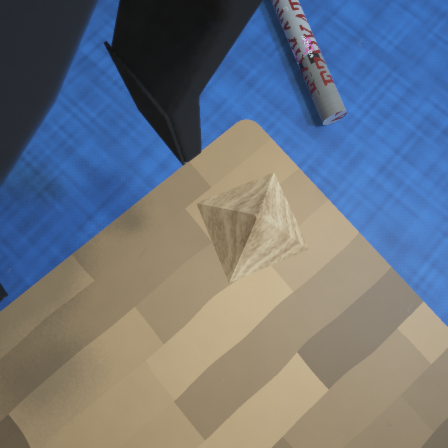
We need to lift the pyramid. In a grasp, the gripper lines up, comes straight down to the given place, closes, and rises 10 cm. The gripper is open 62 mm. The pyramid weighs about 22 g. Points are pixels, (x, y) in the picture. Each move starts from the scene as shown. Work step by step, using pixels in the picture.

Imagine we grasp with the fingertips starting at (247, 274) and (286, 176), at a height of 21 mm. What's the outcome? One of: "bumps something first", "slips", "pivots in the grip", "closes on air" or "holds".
Way in: clear.
The fingers overlap it by 13 mm from their tips.
They meet a corner or a slope.
That's too steep for friction to hold.
Answer: slips

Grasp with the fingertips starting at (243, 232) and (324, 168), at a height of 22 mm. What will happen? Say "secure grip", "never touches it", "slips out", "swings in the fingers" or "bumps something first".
Way in: a finger hits the pyramid at (248, 239).
Answer: bumps something first
